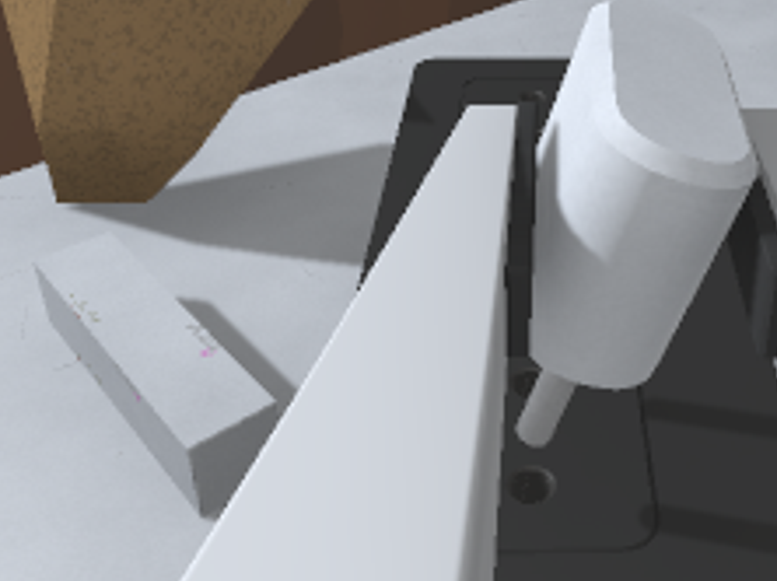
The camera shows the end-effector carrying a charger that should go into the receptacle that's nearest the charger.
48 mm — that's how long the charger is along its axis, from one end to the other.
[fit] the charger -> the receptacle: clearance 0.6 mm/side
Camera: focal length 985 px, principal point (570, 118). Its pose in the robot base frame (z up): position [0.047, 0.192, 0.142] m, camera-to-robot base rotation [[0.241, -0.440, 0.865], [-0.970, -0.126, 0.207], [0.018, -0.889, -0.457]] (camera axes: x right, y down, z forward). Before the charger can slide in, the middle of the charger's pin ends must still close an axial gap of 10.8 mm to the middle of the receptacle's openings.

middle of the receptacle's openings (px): (530, 430)
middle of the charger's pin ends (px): (534, 377)
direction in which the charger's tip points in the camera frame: [-0.33, 0.82, 0.48]
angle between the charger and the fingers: 87°
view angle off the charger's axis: 47°
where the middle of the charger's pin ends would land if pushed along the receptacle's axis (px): (534, 438)
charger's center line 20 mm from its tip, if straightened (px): (534, 251)
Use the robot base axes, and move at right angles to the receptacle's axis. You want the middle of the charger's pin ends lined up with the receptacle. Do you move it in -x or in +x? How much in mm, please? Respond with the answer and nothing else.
1.4 mm +x
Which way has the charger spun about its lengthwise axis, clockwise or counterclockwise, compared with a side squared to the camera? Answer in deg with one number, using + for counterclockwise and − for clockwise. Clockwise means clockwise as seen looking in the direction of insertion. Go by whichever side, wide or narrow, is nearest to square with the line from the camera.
16
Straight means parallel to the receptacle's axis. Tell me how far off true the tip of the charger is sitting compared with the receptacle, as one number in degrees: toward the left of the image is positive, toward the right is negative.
18°
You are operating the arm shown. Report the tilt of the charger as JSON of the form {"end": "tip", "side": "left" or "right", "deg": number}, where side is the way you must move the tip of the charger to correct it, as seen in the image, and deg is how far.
{"end": "tip", "side": "right", "deg": 18}
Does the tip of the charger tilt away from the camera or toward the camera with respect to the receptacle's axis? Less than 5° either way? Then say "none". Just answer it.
none
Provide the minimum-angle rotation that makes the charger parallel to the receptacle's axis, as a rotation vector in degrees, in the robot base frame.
[-18, -1, 0]
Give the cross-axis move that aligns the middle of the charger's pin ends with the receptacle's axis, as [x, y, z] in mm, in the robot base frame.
[1.4, 0.9, 0.0]
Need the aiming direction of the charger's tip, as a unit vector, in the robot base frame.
[-0.02, 0.31, -0.95]
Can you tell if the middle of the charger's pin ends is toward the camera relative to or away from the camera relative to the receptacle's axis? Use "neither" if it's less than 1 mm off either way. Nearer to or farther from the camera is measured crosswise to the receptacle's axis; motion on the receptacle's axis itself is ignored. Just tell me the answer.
toward
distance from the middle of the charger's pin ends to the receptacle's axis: 1.7 mm
